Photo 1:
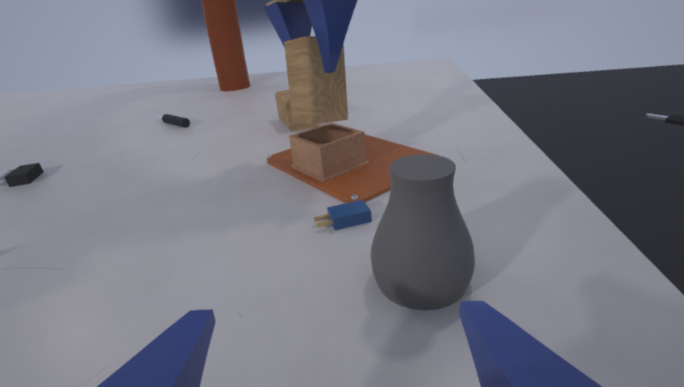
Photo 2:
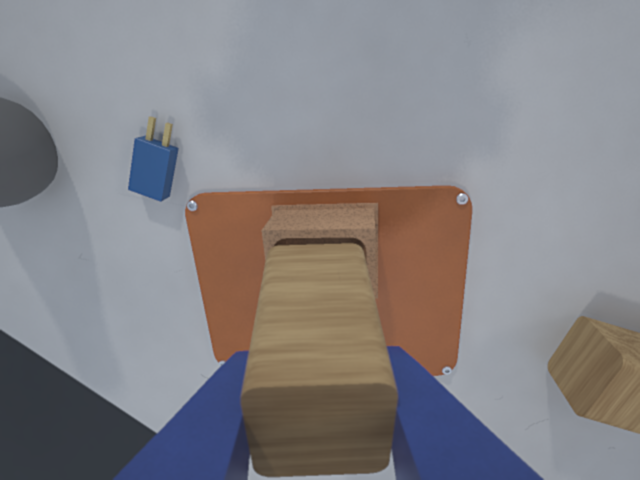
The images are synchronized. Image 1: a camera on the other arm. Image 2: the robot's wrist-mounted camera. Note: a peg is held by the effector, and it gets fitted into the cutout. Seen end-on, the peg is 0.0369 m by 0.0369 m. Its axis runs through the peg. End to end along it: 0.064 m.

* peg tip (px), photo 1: (320, 120)
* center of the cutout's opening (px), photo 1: (326, 133)
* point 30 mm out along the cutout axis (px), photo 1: (322, 98)
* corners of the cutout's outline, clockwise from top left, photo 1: (294, 135), (330, 124), (358, 132), (321, 145)
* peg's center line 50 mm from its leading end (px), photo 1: (314, 57)
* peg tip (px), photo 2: (316, 284)
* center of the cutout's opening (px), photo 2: (320, 280)
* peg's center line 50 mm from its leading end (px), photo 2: (319, 389)
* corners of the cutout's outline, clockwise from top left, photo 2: (271, 238), (366, 237), (367, 319), (280, 318)
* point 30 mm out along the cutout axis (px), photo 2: (311, 319)
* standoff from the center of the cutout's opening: 12.6 mm
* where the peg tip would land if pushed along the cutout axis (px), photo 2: (319, 270)
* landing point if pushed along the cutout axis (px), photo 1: (321, 135)
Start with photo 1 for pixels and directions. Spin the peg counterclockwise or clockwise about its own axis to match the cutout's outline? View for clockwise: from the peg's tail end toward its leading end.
counterclockwise
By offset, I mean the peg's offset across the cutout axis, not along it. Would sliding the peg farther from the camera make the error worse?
No
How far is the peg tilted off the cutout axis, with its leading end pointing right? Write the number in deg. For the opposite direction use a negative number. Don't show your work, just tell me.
-2
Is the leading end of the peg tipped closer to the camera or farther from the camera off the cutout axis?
closer
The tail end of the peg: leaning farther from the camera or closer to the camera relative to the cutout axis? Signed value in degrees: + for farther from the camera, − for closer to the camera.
10
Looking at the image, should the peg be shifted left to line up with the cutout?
No
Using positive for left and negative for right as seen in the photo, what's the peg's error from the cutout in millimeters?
+3.9 mm
